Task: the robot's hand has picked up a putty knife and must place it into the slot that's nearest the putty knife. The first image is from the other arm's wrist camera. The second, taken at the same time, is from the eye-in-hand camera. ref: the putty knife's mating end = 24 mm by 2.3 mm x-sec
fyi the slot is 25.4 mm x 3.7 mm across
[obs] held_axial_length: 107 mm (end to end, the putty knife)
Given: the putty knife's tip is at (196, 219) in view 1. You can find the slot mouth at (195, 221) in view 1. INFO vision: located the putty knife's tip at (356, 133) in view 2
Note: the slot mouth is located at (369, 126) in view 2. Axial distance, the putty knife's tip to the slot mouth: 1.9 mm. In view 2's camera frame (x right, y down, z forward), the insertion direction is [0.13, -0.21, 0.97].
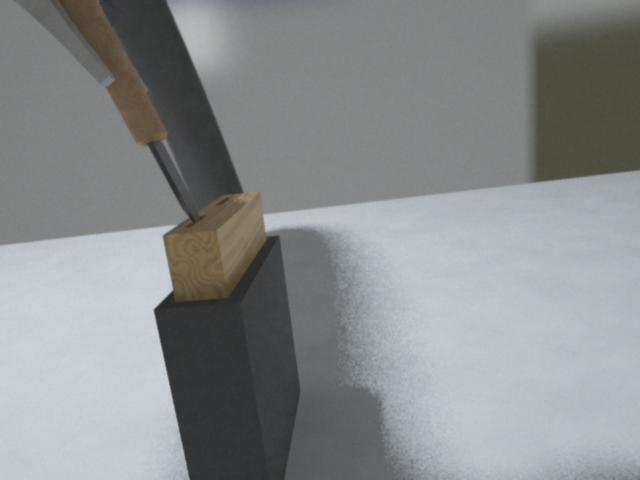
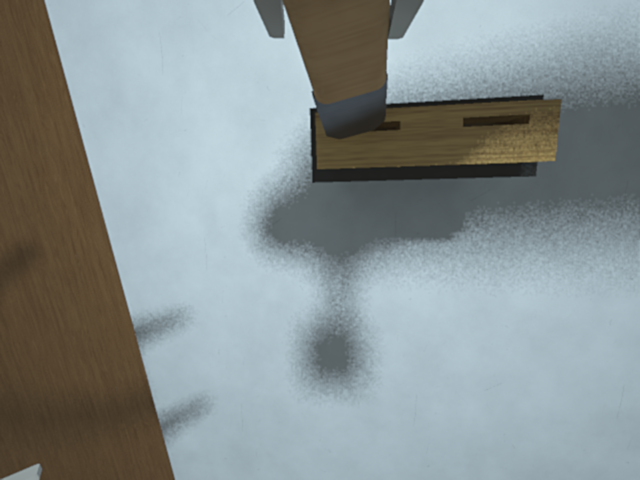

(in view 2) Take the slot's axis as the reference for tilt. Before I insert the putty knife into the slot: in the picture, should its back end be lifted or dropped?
Dropped
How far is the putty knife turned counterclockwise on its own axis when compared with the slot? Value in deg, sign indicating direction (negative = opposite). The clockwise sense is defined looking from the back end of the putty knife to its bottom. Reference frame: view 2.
13
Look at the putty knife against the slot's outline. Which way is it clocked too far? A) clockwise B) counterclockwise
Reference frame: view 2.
B
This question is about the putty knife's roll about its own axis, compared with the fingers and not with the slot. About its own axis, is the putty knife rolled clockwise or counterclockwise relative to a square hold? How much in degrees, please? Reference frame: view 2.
12° counterclockwise
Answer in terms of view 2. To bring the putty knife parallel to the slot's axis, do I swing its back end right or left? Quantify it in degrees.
2° right
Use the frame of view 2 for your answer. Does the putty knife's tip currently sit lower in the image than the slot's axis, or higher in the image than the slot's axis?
lower
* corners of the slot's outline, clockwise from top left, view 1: (182, 228), (199, 216), (207, 215), (190, 227)
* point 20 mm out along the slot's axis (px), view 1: (187, 178)
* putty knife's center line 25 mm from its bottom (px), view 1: (169, 169)
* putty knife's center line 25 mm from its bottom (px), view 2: (351, 104)
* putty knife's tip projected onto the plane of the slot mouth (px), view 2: (356, 134)
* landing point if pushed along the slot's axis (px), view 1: (197, 223)
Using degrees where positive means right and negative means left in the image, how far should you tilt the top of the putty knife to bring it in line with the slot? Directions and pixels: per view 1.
18°
